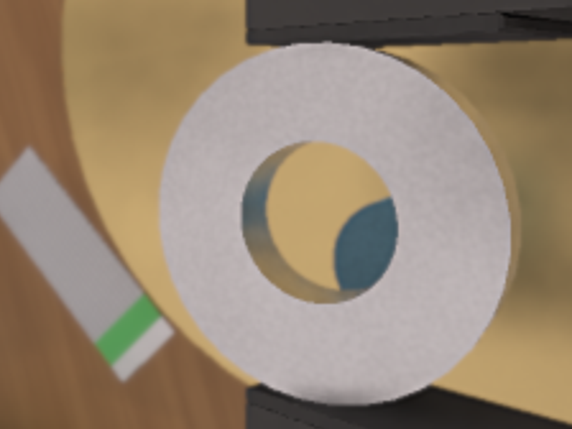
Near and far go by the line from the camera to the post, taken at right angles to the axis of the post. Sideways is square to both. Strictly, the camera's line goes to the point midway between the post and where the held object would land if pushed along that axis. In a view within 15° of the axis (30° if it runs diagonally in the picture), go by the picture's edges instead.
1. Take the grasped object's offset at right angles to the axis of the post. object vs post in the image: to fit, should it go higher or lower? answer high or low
low
